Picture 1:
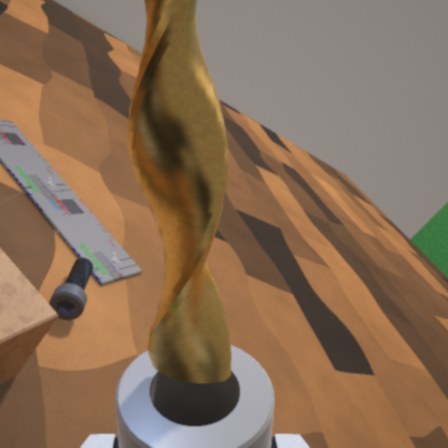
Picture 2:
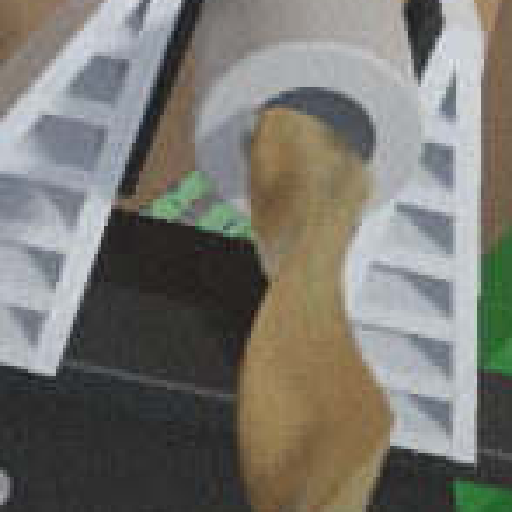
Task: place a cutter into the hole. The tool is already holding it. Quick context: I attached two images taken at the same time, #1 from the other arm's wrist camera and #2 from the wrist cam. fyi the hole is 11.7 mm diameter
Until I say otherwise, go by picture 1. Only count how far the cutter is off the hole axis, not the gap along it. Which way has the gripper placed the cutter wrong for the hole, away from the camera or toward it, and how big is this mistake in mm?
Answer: Away from the camera, 1.3 mm.

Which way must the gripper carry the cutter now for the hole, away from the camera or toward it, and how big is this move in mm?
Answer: Toward the camera, 1.3 mm.

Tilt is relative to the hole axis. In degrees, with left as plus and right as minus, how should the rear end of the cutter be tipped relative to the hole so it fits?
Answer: -2°

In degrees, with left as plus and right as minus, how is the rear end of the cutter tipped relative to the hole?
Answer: +2°
